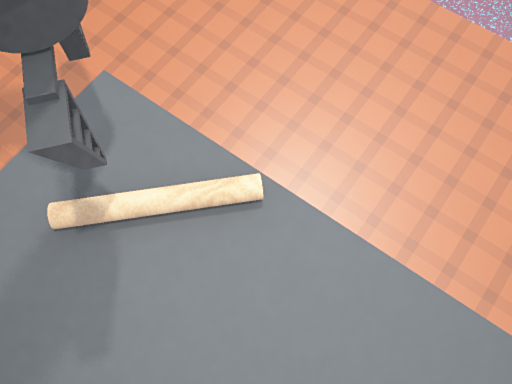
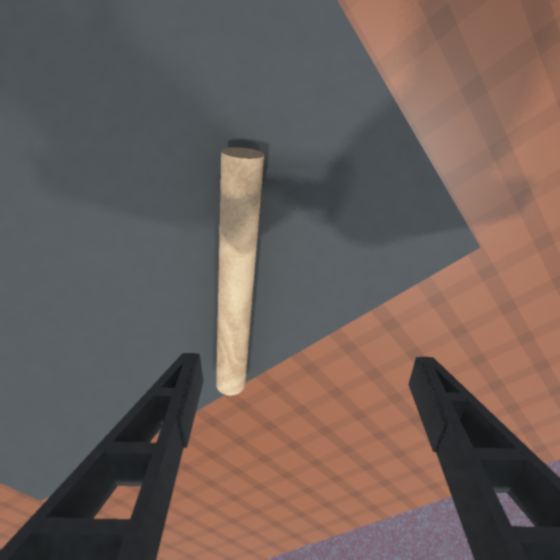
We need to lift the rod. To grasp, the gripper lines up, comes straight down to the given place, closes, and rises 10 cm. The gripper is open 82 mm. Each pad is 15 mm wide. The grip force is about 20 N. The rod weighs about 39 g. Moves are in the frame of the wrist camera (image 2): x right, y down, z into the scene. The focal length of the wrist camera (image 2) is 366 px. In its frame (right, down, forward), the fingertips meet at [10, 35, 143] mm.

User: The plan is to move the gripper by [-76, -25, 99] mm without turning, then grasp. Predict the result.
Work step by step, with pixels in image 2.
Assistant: Open fingertips: [118, 293] and [242, 295]
Their height above the table: 6 mm
Way in: a finger hits the rod at [239, 299].
Answer: A finger hits the rod on the way in.
